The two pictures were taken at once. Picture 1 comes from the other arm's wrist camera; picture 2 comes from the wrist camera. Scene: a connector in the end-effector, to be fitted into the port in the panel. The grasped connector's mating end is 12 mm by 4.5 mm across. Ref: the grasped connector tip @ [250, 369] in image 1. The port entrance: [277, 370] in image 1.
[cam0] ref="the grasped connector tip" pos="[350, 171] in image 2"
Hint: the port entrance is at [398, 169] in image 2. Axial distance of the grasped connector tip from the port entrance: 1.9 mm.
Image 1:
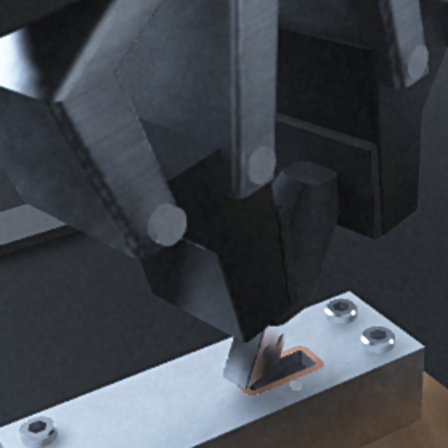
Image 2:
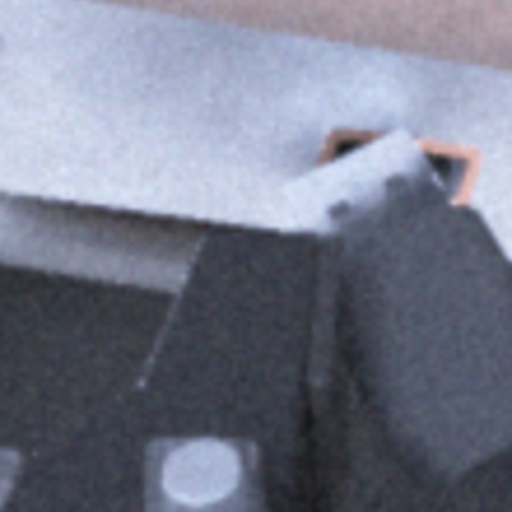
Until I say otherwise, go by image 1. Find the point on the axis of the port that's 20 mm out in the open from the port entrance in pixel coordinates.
[272, 263]
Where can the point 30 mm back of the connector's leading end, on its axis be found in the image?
[302, 197]
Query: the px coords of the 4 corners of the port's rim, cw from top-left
[236, 375], [300, 349], [317, 364], [252, 391]
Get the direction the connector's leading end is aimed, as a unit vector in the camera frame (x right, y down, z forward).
[-0.22, 0.88, 0.42]
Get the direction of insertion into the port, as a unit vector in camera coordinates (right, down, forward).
[0.08, 0.85, 0.52]
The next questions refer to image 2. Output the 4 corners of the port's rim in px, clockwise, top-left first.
[337, 137], [470, 157], [456, 200], [326, 181]
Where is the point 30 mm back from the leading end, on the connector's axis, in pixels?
[493, 428]
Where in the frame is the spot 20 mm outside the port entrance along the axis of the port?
[421, 314]
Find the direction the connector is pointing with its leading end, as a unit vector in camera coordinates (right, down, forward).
[-0.39, -0.57, 0.72]
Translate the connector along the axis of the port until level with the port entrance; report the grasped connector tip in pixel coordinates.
[348, 159]
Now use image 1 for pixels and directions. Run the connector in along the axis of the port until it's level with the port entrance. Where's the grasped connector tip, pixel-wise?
[251, 379]
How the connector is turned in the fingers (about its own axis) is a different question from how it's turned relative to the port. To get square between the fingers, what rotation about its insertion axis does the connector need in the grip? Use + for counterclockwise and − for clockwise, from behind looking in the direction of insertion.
-14.1°
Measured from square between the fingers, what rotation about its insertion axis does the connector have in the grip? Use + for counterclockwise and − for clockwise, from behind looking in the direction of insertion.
14.1°
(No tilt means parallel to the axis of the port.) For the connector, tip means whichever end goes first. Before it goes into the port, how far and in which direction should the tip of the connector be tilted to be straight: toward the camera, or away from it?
6.7° away from the camera
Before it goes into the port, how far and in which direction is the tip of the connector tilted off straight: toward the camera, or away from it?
6.7° toward the camera
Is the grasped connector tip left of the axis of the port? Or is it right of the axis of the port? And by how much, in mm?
Left, 4.1 mm
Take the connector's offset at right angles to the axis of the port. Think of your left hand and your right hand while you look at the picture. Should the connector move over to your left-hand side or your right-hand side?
It should move over to the right-hand side.
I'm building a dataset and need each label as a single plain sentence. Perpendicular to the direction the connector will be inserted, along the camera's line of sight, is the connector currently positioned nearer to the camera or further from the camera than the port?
It is positioned nearer to the camera.
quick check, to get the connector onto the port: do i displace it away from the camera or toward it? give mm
away from the camera, 2.1 mm
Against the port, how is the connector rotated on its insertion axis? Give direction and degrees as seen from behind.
Anticlockwise 30.9°
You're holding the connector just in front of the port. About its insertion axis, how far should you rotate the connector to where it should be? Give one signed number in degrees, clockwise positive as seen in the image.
+30.9°
